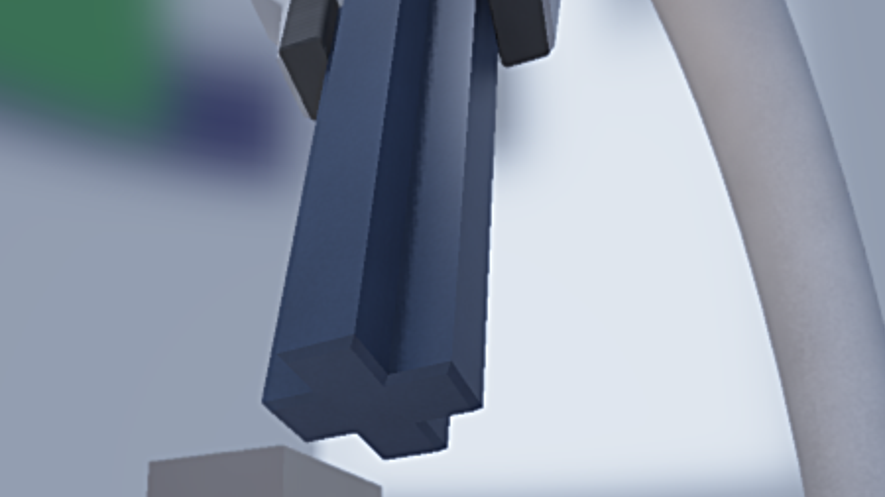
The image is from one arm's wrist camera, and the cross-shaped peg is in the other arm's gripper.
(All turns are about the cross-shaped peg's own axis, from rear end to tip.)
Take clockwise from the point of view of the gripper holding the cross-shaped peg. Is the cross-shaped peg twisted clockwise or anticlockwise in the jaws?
Clockwise
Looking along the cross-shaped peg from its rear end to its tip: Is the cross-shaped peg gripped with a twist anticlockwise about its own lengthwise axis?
No
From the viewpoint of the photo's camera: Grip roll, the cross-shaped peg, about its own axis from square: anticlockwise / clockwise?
Anticlockwise
